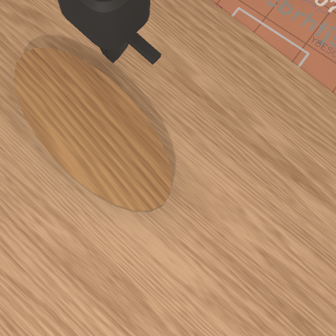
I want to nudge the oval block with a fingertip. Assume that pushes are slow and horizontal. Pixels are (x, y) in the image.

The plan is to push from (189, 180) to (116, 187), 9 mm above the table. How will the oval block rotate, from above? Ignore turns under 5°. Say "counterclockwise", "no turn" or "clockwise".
clockwise
